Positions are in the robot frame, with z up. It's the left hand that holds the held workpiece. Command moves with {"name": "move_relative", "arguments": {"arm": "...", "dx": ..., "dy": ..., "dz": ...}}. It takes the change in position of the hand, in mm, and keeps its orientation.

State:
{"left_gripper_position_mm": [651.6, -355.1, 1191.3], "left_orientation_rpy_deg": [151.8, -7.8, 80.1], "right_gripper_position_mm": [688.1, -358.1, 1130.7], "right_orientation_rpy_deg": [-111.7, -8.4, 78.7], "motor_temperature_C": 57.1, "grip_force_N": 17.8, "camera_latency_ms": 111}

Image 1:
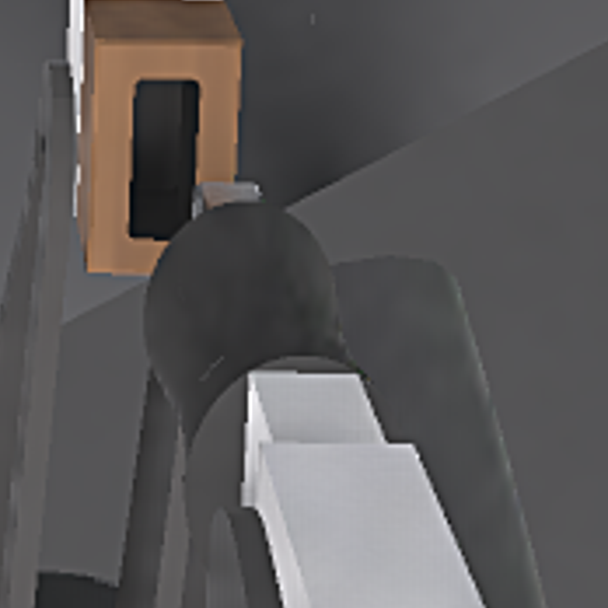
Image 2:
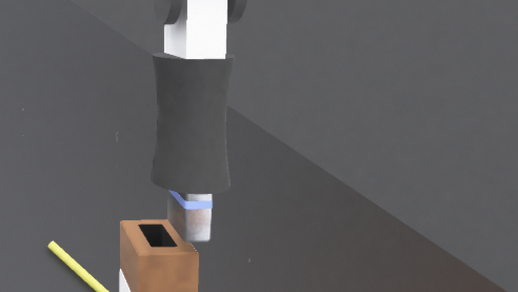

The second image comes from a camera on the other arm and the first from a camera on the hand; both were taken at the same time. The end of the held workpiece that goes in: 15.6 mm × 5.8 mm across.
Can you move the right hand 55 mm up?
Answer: {"name": "move_relative", "arguments": {"arm": "right", "dx": 0.0, "dy": 0.0, "dz": 55.0}}
